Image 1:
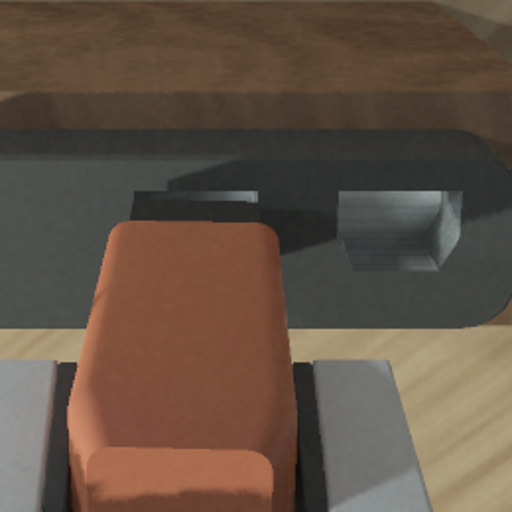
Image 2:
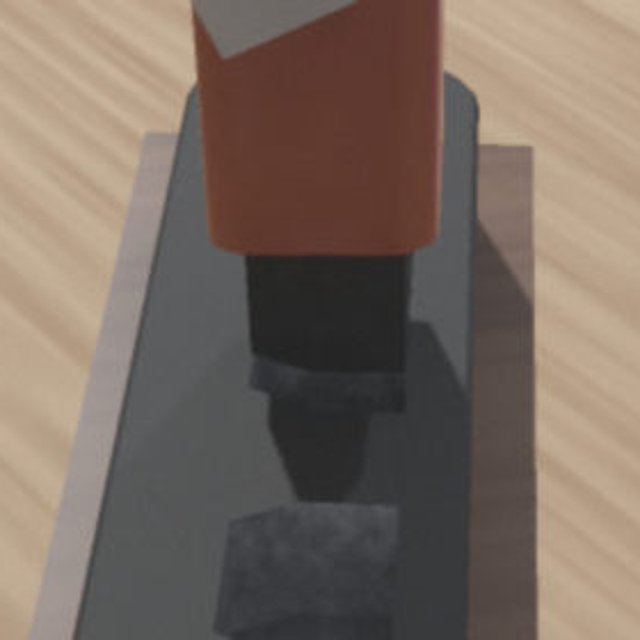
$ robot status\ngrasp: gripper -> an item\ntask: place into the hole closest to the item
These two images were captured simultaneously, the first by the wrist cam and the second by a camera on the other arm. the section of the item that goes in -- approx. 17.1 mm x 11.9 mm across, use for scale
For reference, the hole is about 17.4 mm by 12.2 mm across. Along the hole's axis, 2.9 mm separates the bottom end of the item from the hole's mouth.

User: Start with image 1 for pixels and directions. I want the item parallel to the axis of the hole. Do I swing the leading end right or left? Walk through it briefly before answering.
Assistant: Leading end at x=195, y=239
50 mm back along its center line: x=179, y=503
If it were straight, that would be at x=201, y=481
The difference has a component of 22.9 px left
At about 11.19 px/mm, that's 22.9 / 11.19 = 2.0 mm
Its rear end leans asin(2.0 / 50) = 2° that way, so its leading end points right
Answer: Left

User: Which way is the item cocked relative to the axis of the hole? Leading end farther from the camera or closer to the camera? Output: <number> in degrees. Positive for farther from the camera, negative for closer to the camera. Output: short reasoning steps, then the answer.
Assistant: Leading end at x=195, y=239
50 mm back along its center line: x=179, y=503
If it were straight, that would be at x=201, y=481
The difference has a component of 22.6 px farther from the camera
At about 9.68 px/mm, that's 22.6 / 9.68 = 2.3 mm
Its rear end leans asin(2.3 / 50) = 3° that way, so its leading end points closer to the camera
Answer: -3
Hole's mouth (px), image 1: x=195, y=230
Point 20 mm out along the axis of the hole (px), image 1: x=197, y=300
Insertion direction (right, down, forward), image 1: [0.00, -0.23, 0.97]
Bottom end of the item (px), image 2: x=333, y=314
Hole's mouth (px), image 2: x=331, y=345
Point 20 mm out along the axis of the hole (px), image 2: x=336, y=107
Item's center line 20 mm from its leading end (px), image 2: x=325, y=64
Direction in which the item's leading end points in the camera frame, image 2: [0.05, 0.71, 0.71]
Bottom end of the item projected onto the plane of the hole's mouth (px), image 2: x=332, y=345
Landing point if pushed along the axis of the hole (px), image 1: x=195, y=230

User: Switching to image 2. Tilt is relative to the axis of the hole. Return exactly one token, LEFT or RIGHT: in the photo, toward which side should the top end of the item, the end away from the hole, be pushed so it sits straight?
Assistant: RIGHT
